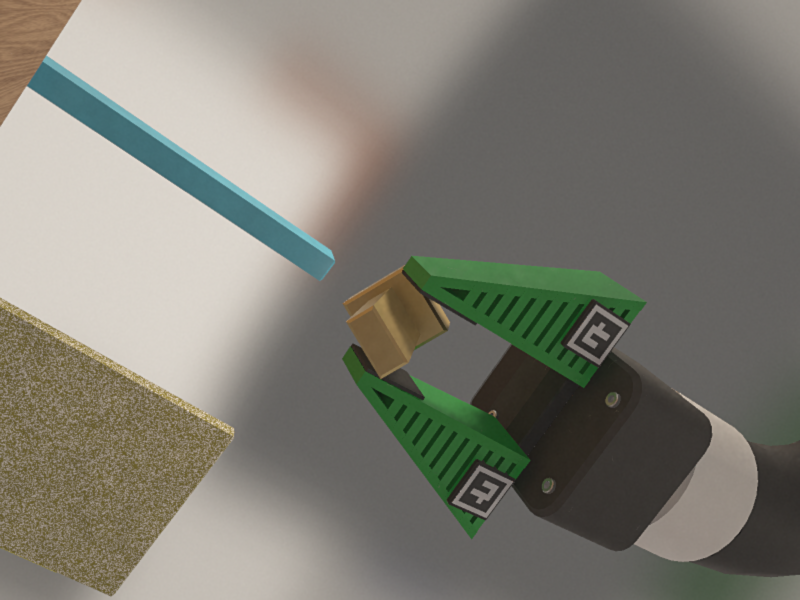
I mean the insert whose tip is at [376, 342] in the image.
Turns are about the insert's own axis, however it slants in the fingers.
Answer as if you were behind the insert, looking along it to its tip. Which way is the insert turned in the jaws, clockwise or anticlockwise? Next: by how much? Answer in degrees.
25 degrees anticlockwise
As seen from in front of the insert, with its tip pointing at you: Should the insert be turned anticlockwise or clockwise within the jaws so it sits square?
anticlockwise
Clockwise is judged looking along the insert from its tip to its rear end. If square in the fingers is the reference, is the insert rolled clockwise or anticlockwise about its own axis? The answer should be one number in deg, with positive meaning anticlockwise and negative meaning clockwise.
-25
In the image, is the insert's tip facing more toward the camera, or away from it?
toward
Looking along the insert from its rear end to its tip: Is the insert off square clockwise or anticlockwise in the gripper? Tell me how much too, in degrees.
25 degrees anticlockwise
